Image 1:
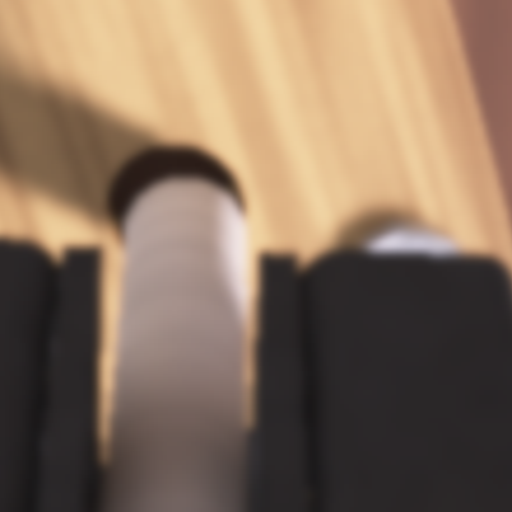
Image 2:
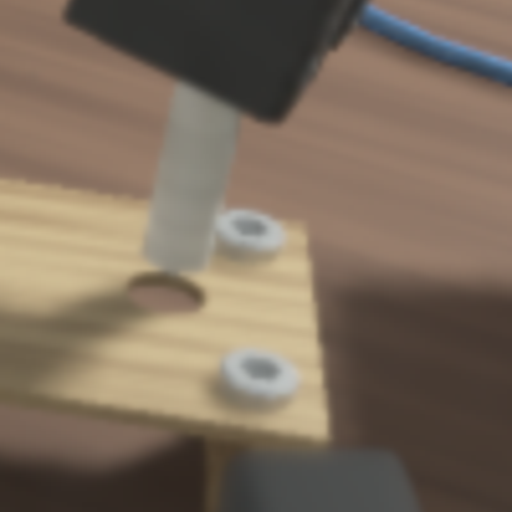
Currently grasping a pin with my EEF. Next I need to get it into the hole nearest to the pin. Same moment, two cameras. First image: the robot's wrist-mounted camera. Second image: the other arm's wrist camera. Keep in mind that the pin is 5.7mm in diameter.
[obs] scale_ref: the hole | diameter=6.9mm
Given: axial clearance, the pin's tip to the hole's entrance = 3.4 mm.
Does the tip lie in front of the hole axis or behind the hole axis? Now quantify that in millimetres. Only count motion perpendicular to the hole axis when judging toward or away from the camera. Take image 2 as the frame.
behind, 0.5 mm
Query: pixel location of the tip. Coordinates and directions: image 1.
(185,235)
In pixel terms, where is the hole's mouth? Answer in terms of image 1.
(175,209)
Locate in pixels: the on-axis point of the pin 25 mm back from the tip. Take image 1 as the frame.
(175,488)
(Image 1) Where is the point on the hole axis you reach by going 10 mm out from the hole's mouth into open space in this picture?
(172,293)
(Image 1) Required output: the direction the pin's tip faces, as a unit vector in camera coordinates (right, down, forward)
[-0.02, -0.45, 0.89]
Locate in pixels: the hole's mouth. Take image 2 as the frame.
(166,292)
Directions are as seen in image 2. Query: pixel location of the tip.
(175,256)
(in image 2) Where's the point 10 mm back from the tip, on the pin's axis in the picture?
(197,152)
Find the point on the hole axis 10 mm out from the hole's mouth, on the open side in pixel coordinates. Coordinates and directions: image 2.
(188,190)
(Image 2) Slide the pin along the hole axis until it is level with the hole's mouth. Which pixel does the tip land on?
(167,290)
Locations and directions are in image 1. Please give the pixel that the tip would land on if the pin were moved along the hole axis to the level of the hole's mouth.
(186,209)
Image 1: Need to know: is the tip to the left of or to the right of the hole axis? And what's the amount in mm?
right, 0.5 mm
